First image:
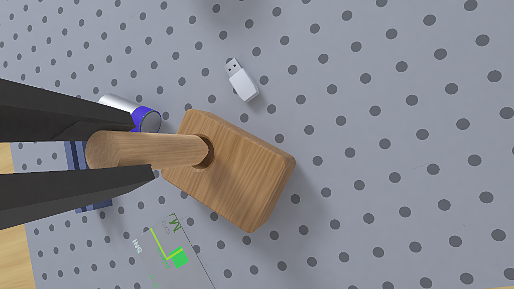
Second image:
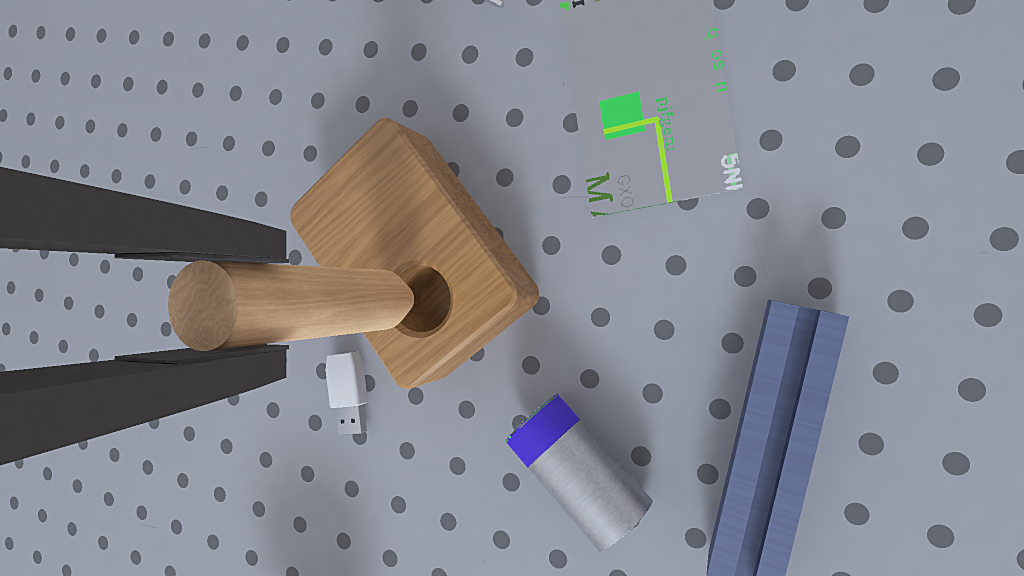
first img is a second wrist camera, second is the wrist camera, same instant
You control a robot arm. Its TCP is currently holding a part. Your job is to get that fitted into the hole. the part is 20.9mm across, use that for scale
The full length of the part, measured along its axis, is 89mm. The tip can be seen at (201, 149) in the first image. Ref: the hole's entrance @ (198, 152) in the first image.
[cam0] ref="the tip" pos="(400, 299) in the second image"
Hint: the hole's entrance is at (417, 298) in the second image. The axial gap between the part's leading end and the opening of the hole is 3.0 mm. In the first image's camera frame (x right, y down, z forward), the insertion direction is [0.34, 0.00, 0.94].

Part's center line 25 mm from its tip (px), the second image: (362, 300)
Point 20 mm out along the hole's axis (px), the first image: (183, 153)
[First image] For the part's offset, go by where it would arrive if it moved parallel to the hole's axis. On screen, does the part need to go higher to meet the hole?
No
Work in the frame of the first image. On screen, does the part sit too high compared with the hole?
Yes
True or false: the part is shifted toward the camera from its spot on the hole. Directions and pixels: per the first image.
True
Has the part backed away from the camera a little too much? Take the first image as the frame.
No
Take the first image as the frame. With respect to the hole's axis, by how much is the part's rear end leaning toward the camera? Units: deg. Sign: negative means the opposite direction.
0
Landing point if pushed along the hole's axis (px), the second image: (405, 298)
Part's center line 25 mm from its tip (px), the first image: (182, 150)
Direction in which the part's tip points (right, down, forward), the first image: [0.34, 0.00, 0.94]
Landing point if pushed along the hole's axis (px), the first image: (203, 149)
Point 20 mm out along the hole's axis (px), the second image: (389, 299)
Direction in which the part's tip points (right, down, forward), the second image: [0.34, 0.00, 0.94]
